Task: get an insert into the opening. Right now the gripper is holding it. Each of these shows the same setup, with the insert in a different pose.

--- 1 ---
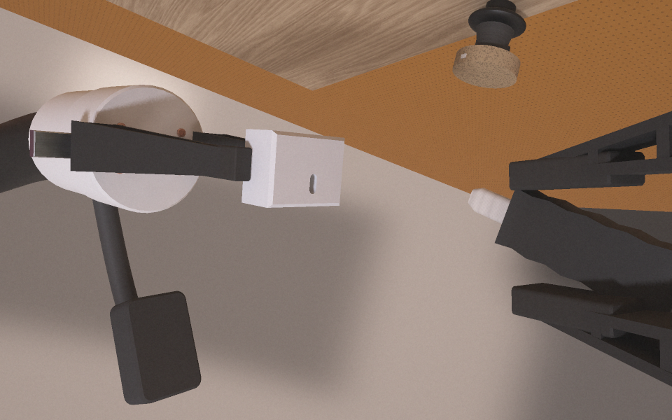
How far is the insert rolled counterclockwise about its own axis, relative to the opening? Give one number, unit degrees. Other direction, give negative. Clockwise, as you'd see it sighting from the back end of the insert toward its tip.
0
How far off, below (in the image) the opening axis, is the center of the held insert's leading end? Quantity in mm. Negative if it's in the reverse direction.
-3
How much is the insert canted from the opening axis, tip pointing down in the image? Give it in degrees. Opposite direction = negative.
-15
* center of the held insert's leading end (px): [471, 196]
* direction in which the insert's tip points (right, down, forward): [-0.67, -0.38, 0.63]

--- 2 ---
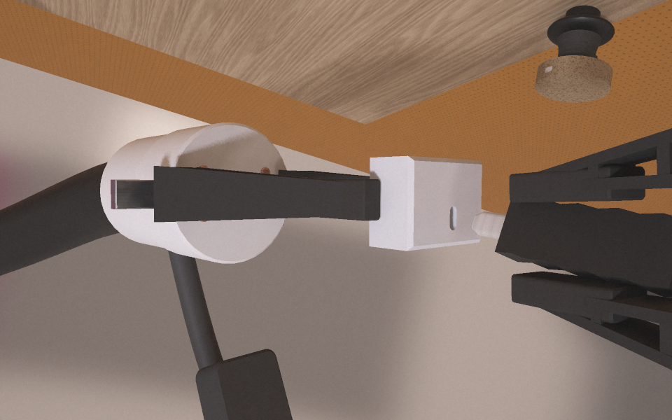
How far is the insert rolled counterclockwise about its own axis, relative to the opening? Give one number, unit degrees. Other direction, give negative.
-19
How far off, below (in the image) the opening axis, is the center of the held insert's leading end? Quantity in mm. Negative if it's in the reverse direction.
+1
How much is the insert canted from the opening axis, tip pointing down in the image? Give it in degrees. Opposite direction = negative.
-5
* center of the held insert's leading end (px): [475, 222]
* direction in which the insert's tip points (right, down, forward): [-0.57, -0.12, 0.81]

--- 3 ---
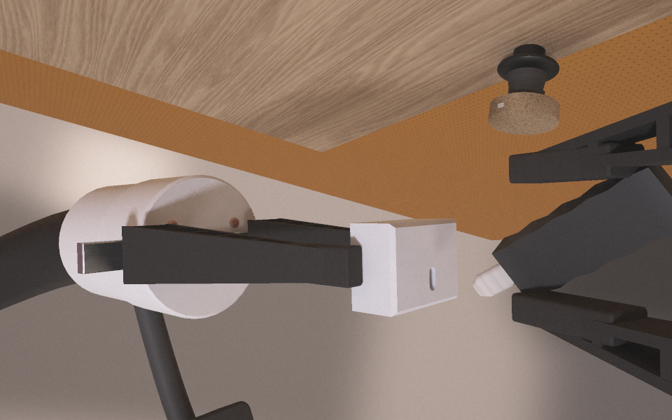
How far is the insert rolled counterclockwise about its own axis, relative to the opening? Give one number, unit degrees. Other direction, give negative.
+21
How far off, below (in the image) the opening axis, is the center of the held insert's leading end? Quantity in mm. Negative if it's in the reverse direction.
+2
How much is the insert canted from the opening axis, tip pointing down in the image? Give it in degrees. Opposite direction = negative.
+28
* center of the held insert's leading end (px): [477, 289]
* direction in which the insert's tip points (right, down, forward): [-0.59, 0.49, 0.64]

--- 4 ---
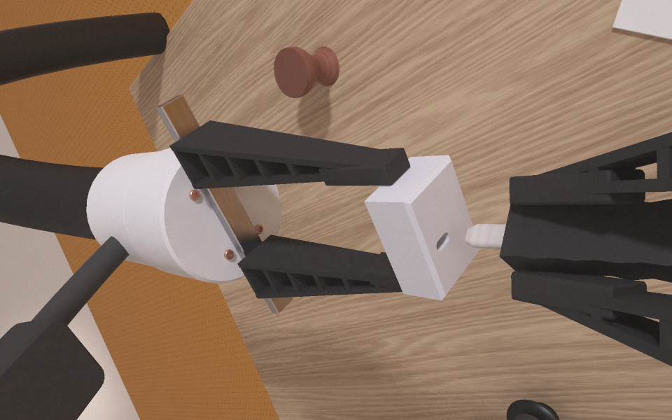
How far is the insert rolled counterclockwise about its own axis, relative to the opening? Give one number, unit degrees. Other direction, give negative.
+30
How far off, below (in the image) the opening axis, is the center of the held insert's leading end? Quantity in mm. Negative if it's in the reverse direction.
-2
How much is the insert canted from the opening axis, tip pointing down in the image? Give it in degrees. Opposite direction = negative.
+2
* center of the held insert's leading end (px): [468, 235]
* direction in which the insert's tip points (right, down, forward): [-0.72, 0.01, 0.69]

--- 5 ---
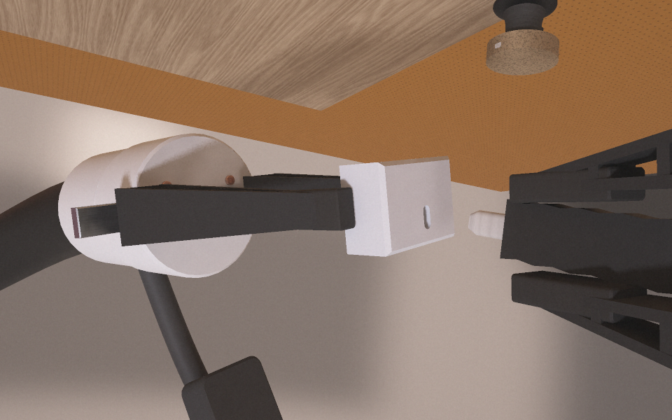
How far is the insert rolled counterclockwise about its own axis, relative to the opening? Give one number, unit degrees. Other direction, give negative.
-7
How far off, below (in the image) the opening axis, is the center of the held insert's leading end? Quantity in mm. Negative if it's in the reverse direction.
+1
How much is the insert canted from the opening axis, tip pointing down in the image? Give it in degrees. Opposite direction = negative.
-8
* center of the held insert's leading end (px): [470, 221]
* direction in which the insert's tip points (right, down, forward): [-0.66, -0.13, 0.74]

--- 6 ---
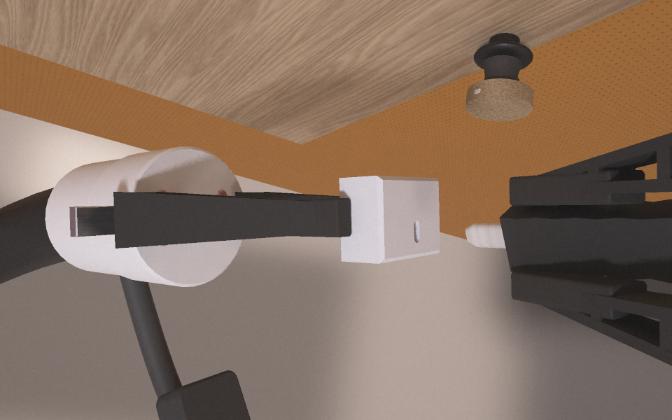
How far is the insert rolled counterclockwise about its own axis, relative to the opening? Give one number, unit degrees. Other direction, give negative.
+22
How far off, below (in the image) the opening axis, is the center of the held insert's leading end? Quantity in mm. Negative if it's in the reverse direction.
+1
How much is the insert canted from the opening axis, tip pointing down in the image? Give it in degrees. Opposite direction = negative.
0
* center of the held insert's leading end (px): [468, 235]
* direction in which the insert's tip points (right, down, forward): [-0.72, 0.01, 0.69]

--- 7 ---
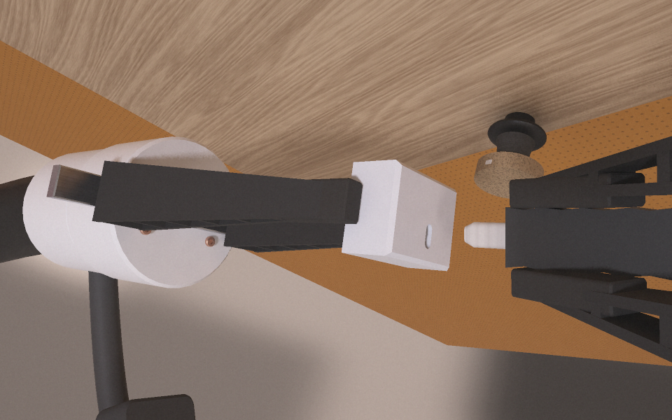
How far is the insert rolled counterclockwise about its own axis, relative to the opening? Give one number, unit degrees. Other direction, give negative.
+13
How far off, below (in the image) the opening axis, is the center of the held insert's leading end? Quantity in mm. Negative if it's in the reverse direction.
-1
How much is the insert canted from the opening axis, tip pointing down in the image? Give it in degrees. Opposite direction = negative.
0
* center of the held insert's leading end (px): [465, 234]
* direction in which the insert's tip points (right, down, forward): [-0.77, -0.01, 0.63]

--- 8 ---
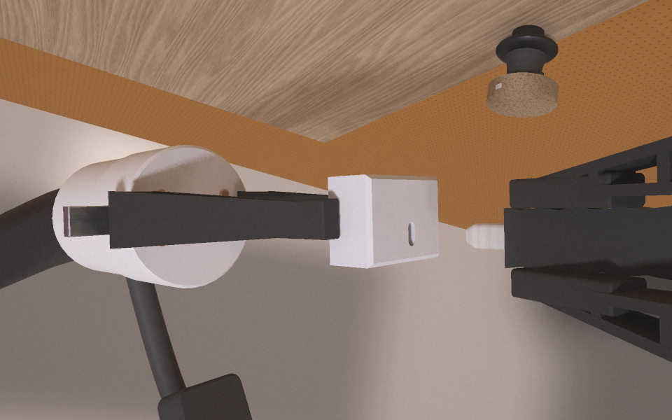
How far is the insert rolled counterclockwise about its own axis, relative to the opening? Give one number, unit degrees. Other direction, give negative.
0
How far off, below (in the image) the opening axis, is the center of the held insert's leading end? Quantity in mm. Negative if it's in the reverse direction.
0
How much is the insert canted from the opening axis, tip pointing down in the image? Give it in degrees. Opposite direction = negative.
0
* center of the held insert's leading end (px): [468, 235]
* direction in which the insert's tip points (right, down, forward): [-0.72, 0.01, 0.69]
